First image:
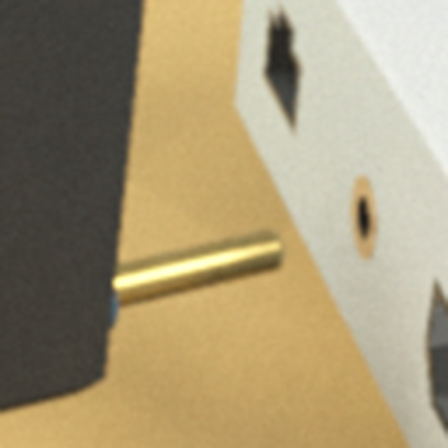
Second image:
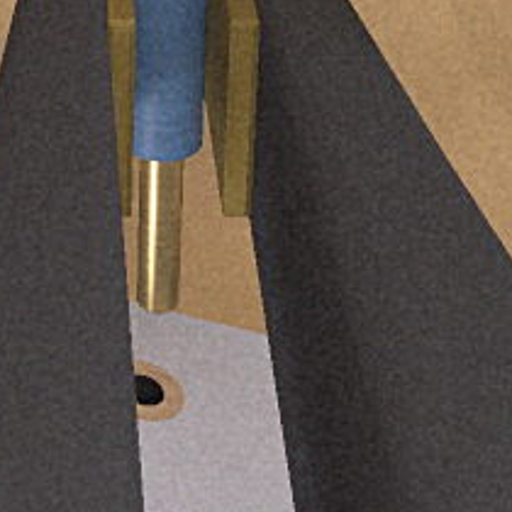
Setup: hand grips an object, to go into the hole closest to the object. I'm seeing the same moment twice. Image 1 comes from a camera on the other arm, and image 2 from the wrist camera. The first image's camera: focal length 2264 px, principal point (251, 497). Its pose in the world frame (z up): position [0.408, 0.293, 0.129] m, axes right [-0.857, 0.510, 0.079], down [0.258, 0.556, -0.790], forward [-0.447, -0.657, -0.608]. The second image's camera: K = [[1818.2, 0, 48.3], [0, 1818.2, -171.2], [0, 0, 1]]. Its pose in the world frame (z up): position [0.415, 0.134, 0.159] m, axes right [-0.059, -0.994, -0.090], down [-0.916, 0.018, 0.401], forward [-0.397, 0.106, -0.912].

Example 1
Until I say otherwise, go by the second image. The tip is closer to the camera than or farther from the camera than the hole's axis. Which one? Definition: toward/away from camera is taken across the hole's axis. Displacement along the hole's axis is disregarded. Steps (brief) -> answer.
The second image: tip at (157, 304), hole at (143, 390)
The first image: tip at (278, 248), hole at (364, 217)
Let g be the gap along the axis, d the offset away from the second image's camera, and s the offset to the right in the second image
s ≈ -1.1 mm
In the second image it looks 7.8 mm out along the axis: 0.77 g + 0.64 d = 7.8
In the first image it looks 2.3 mm across the axis (down is positive): 0.75 d - 0.66 s = 2.3
Solving: g = 8.4 mm, d = 2.1 mm
Answer: farther
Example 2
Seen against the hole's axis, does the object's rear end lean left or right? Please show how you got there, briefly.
Tip at (157, 304)
30 mm back along its center line: (165, 22)
If it were straight, that would be at (242, 38)
The difference has a component of 78.6 px left
At about 11.46 px/mm, that's 78.6 / 11.46 = 6.9 mm
Its rear end leans asin(6.9 / 30) = 13° that way, so its tip points right
Answer: left
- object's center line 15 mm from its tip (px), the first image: (131, 282)
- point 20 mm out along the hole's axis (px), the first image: (155, 231)
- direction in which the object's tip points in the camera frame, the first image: [0.89, -0.25, 0.39]
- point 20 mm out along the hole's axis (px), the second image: (197, 223)
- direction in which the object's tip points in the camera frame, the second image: [0.00, 0.93, 0.37]
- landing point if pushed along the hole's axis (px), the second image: (136, 372)
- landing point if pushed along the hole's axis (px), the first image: (363, 242)
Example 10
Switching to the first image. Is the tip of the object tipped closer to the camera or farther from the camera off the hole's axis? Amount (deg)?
farther, 10°
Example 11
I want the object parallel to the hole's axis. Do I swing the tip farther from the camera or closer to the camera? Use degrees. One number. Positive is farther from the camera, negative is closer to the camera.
-10
